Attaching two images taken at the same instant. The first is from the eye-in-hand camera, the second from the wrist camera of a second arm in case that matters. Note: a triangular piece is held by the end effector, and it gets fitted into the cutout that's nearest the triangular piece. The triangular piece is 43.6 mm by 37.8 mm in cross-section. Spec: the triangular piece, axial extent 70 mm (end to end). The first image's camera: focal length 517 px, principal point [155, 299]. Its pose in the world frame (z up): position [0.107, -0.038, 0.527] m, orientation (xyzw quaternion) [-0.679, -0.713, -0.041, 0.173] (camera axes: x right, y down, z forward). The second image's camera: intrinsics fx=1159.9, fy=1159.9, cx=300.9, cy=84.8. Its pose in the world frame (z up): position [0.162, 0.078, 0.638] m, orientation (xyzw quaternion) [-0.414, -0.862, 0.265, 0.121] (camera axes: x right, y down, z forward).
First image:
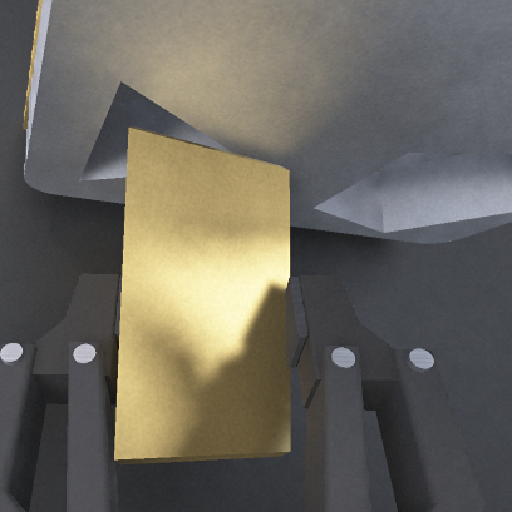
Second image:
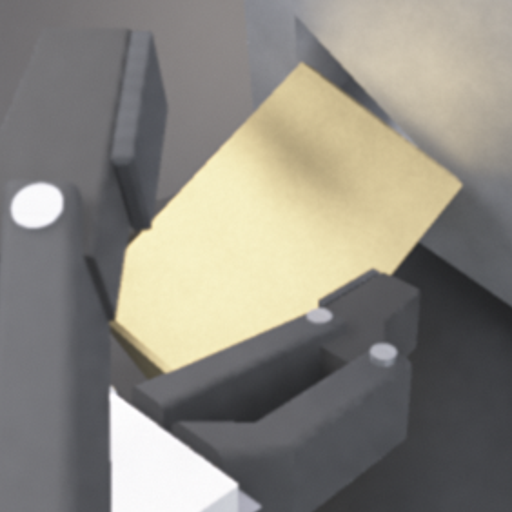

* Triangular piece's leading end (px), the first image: [187, 164]
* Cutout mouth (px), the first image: [153, 149]
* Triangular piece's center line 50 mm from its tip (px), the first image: [182, 365]
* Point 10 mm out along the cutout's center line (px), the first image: [152, 188]
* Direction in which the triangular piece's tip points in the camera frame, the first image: [0.03, -0.99, 0.14]
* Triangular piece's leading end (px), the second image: [375, 141]
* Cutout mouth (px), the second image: [344, 109]
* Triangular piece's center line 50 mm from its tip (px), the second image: [230, 309]
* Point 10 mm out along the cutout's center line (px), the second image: [317, 139]
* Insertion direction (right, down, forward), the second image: [0.63, -0.65, 0.43]
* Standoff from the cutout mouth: 1 mm
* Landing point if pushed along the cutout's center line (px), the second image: [378, 137]
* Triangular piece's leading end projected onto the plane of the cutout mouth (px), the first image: [187, 159]

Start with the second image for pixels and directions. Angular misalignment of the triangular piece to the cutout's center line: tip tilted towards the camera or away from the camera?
Towards

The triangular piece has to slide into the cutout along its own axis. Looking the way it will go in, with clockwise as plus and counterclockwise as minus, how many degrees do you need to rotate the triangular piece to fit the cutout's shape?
+20°
